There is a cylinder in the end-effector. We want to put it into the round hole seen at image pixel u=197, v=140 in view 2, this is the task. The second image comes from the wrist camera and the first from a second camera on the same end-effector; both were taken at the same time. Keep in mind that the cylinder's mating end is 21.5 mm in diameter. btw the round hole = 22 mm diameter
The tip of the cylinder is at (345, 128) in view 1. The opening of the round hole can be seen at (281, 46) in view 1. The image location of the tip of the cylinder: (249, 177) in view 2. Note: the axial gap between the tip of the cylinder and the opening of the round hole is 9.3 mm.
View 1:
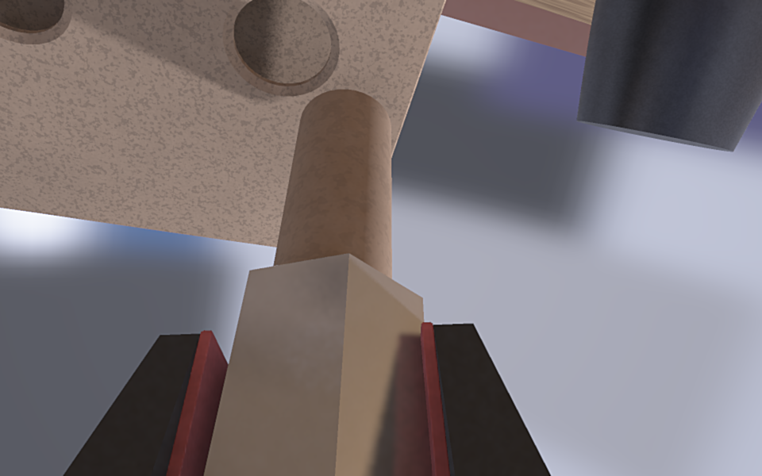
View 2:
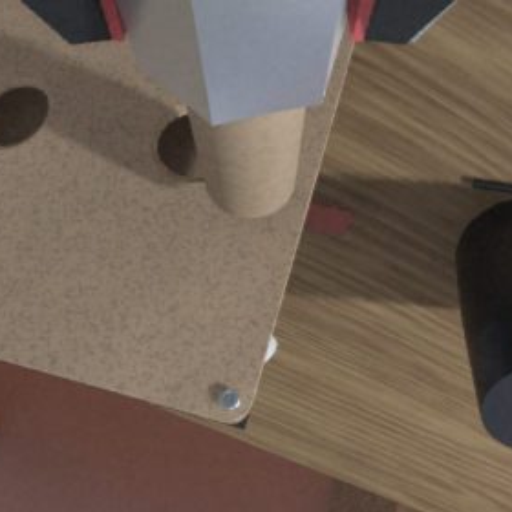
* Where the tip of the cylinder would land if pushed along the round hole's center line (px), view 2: (249, 193)
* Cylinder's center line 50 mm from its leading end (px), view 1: (330, 307)
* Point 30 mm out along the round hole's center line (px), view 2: (188, 73)
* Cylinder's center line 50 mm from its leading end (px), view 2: (243, 47)
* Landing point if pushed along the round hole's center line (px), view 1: (346, 106)
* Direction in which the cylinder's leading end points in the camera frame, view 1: [0.01, -0.75, 0.66]
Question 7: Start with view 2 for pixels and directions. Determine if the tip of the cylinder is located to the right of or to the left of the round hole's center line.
Right
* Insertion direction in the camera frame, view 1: [-0.03, -0.74, 0.68]
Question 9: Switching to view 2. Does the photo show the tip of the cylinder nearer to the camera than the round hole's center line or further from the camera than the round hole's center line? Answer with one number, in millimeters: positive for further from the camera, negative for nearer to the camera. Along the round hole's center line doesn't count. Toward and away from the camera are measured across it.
-17.0
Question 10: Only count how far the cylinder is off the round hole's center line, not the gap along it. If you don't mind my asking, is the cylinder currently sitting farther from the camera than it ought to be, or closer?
closer
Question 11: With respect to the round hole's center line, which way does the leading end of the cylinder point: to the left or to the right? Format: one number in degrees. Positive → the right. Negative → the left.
2
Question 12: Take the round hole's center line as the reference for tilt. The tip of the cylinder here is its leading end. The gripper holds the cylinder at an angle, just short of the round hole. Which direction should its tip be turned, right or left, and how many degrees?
Left, 2 degrees
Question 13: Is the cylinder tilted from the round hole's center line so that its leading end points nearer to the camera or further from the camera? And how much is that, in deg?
Further, 1 deg
